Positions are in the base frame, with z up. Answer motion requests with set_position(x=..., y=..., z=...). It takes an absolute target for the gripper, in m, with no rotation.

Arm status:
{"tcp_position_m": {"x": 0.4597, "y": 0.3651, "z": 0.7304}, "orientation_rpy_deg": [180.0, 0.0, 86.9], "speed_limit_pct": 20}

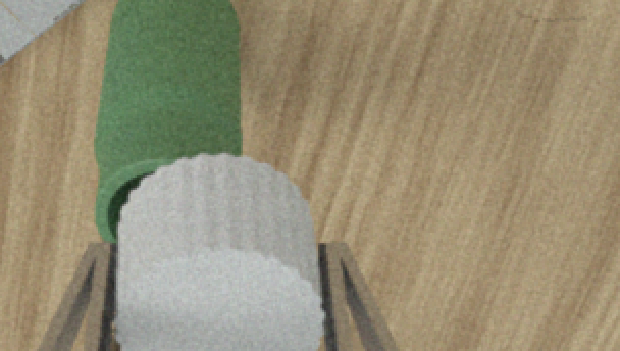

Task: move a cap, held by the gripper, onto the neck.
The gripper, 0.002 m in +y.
set_position(x=0.4597, y=0.3671, z=0.7304)
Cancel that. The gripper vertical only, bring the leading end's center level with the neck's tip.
set_position(x=0.4597, y=0.3651, z=0.7141)
